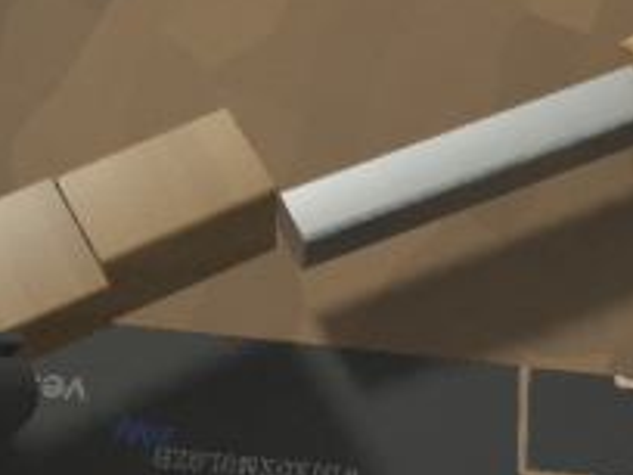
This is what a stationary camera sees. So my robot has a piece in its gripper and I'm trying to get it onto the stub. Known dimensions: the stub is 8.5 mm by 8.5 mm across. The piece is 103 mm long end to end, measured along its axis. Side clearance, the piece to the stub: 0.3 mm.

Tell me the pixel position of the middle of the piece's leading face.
(251, 178)
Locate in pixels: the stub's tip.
(290, 232)
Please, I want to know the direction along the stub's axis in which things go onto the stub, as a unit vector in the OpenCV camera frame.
[0.92, -0.32, 0.24]
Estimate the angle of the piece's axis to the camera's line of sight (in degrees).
75 degrees
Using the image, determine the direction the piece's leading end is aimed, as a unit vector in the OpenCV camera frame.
[0.89, -0.37, 0.28]
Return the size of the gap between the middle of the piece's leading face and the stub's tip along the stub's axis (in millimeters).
4.4 mm
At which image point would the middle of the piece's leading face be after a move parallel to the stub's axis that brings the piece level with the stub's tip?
(283, 166)
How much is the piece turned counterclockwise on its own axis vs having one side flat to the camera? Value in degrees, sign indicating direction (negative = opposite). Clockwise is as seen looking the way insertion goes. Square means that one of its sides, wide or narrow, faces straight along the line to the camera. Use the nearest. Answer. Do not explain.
30
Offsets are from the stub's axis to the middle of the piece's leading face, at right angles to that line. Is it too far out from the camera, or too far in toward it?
Too far in toward the camera, 8.5 mm.
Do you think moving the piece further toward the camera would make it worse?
Yes
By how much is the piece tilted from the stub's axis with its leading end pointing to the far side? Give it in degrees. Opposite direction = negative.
2
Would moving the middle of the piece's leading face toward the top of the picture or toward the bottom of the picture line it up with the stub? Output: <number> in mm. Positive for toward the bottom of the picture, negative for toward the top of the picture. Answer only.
8.3
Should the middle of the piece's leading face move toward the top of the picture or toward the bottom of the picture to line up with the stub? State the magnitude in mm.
Down, 8.3 mm
